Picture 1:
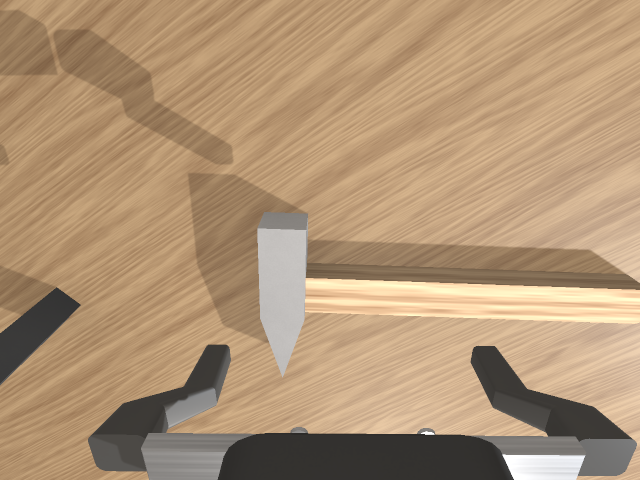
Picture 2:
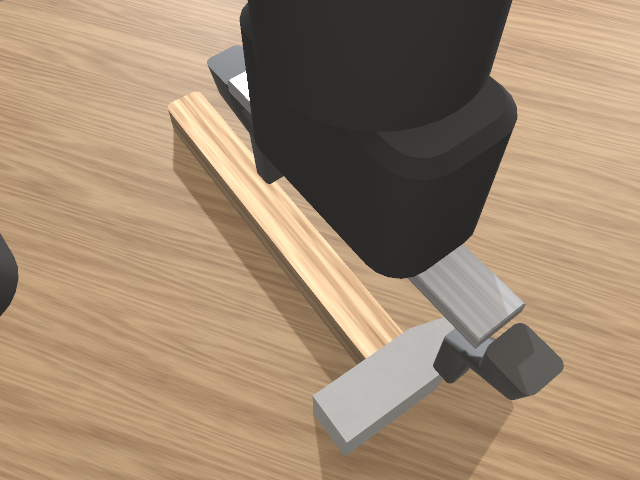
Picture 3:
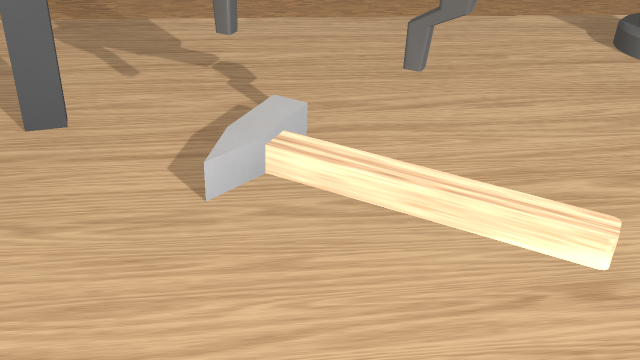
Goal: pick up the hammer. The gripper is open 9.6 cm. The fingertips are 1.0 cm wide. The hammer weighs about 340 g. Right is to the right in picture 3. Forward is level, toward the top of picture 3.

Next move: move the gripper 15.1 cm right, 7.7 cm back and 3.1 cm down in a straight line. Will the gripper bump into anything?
No
